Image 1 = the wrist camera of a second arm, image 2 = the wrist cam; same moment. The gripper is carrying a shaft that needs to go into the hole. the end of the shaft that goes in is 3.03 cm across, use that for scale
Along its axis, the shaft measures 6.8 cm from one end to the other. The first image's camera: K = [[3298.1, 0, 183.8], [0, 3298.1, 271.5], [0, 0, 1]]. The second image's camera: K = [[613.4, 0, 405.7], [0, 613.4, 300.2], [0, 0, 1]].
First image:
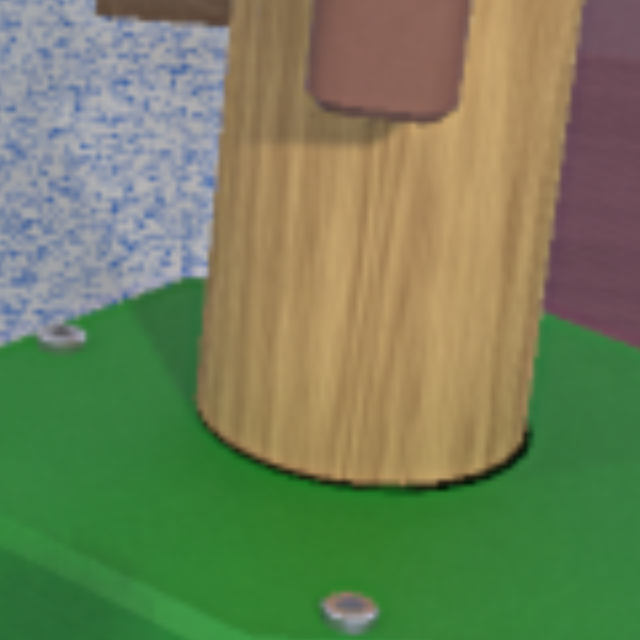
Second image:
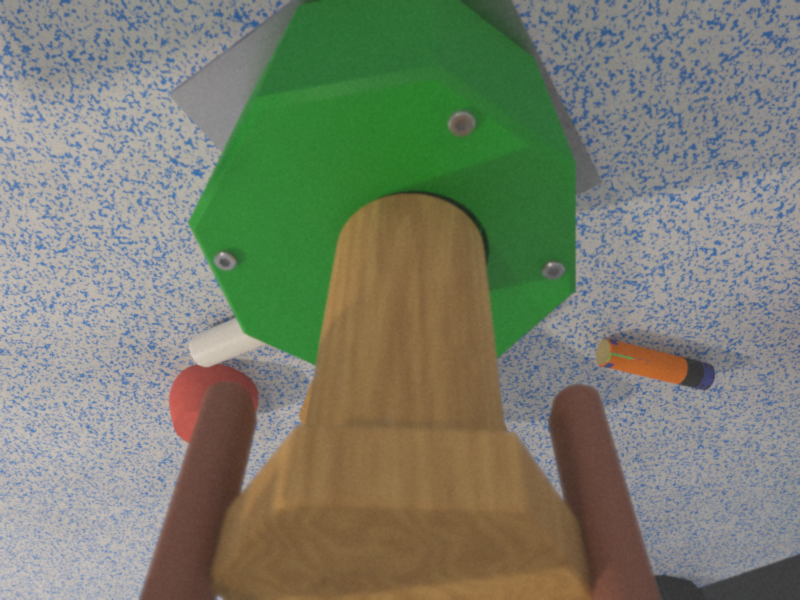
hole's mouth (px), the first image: (364, 416)
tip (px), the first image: (360, 408)
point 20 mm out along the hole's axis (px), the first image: (386, 215)
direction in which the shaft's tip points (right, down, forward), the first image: [-0.08, 0.92, 0.39]
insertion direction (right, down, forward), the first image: [-0.08, 0.92, 0.38]
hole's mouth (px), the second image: (414, 255)
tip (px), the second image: (410, 256)
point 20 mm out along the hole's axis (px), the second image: (414, 321)
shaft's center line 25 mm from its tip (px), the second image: (407, 344)
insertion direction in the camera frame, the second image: [0.01, -0.66, 0.75]
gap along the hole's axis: 1.2 mm
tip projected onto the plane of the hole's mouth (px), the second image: (410, 253)
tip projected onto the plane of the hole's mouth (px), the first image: (358, 420)
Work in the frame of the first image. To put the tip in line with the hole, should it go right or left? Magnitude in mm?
0.5 mm right
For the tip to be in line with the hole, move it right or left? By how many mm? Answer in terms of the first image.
0.5 mm right
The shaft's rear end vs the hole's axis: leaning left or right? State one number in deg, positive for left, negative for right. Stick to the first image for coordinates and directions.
0
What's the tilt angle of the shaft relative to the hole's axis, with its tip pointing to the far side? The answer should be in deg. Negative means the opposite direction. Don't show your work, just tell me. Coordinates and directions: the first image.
1
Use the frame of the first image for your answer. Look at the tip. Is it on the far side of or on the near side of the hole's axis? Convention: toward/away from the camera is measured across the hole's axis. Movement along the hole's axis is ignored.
near side
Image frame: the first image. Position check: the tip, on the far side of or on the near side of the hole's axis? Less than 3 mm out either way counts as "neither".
neither
